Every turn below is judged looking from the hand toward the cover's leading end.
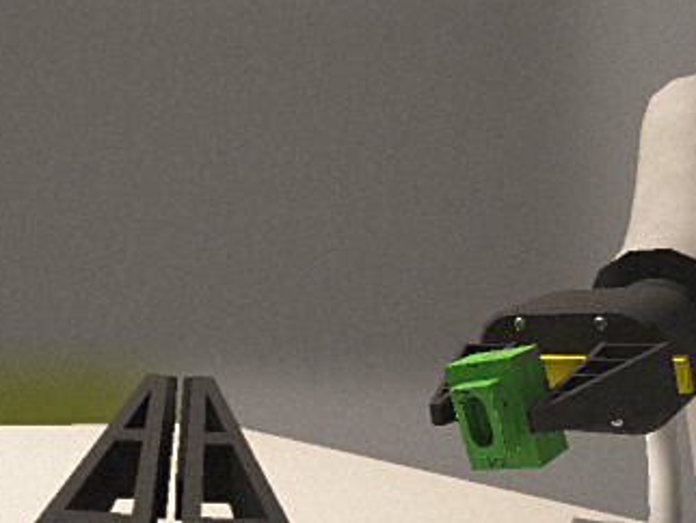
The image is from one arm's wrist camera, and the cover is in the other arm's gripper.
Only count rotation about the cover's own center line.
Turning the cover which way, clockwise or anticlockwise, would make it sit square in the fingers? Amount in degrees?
9 deg anticlockwise
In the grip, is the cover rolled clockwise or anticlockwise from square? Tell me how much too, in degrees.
9 deg clockwise
